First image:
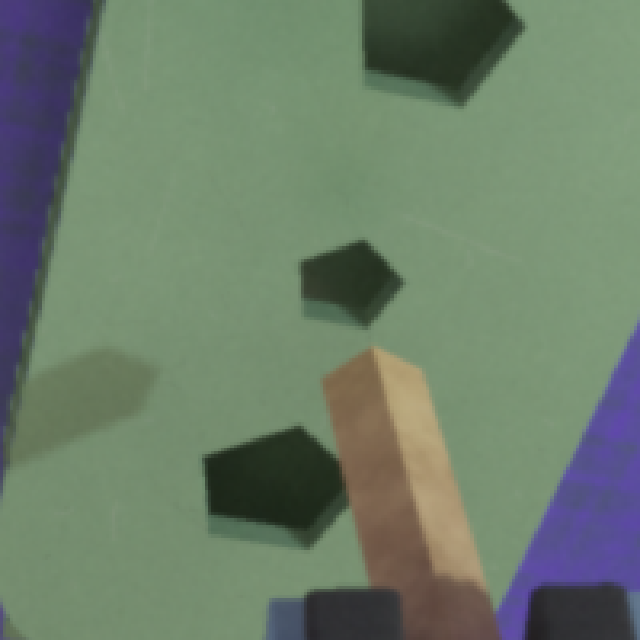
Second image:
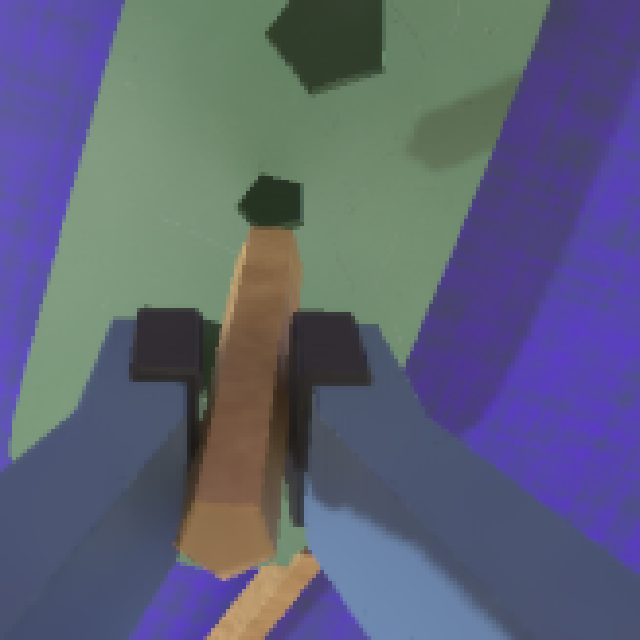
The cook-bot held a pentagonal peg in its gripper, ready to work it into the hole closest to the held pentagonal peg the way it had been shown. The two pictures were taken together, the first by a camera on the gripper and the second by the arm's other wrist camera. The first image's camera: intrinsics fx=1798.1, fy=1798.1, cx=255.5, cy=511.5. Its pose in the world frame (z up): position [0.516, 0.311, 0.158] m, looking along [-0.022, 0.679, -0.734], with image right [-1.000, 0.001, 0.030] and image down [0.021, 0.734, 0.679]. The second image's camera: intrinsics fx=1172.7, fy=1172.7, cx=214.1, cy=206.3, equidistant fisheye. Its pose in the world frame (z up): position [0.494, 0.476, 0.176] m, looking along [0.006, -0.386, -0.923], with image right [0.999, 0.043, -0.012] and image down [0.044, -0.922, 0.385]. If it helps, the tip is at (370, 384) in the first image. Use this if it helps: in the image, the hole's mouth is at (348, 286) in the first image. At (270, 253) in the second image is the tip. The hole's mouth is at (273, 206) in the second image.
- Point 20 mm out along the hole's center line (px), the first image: (363, 422)
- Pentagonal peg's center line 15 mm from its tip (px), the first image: (400, 500)
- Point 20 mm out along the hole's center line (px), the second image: (278, 266)
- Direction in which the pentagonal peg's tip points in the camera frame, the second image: [0.10, -0.36, 0.93]
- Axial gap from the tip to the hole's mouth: 15.4 mm
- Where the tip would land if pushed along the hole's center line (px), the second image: (266, 209)
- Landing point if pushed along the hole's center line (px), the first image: (357, 282)
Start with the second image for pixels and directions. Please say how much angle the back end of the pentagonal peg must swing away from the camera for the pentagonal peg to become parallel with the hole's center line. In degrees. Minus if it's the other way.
+2
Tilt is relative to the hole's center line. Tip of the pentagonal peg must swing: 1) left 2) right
1
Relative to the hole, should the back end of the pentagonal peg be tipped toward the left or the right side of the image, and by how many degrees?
Toward the right side, 5 degrees
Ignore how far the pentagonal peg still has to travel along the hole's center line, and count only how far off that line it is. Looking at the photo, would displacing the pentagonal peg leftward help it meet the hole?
No
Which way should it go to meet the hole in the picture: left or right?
Right
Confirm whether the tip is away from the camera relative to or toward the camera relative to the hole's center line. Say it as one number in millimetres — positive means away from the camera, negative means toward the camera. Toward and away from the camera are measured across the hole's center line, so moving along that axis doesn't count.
+0.3
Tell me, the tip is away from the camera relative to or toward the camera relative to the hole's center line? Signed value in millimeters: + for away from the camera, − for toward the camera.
+0.3
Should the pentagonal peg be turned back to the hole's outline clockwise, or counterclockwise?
clockwise
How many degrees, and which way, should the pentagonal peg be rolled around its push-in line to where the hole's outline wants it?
15° clockwise.
